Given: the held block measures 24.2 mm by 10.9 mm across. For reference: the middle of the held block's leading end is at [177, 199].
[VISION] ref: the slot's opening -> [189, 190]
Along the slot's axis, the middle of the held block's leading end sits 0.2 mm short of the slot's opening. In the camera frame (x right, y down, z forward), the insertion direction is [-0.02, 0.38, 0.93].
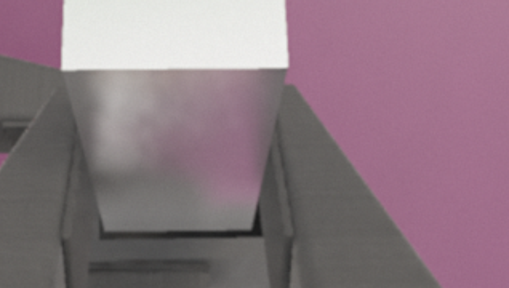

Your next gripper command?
It's lined up and straight, so slide it straight in.
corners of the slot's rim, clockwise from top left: [101, 145], [275, 143], [279, 237], [99, 239]
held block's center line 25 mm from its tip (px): [176, 146]
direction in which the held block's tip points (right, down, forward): [-0.02, 0.37, 0.93]
